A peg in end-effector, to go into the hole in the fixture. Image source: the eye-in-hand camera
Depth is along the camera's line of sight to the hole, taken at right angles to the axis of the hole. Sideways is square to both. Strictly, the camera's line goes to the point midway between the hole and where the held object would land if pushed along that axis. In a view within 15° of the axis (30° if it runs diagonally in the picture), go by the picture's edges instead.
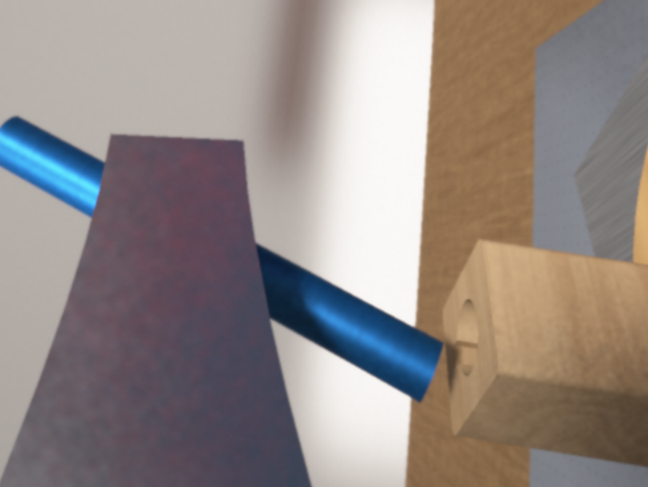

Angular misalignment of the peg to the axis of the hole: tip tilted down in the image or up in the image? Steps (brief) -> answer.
Tip at [431, 372]
50 mm back along its center line: [73, 176]
If it were straight, that would be at [2, 302]
The difference has a component of 139.5 px up in the image
At about 8.46 px/mm, that's 139.5 / 8.46 = 16.5 mm
Its rear end leans asin(16.5 / 50) = 19° that way, so its tip points down in the image
Final answer: Down

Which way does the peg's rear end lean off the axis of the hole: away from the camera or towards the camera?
Away

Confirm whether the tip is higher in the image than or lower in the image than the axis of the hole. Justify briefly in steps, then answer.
Tip at [431, 372], hole at [467, 336]
Gap along the axis ≈ 3.3 mm
Pushed straight in, it lands at [461, 377]
Its miss has a component of 41.1 px down in the image
Scale that way ≈ 9.67 px/mm
Offset = 41.1 / 9.67 = 4.3 mm
Final answer: Lower

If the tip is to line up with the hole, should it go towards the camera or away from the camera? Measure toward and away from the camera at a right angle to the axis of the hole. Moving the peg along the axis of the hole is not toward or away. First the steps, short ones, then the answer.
Tip at [431, 372], hole at [467, 336]
Gap along the axis ≈ 3.3 mm
Pushed straight in, it lands at [461, 377]
Its miss has a component of 5.1 px away from the camera
Scale that way ≈ 2.59 px/mm
Offset = 5.1 / 2.59 = 2.0 mm
Final answer: Towards

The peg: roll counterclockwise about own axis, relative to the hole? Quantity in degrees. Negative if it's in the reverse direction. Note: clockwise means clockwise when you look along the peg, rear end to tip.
0
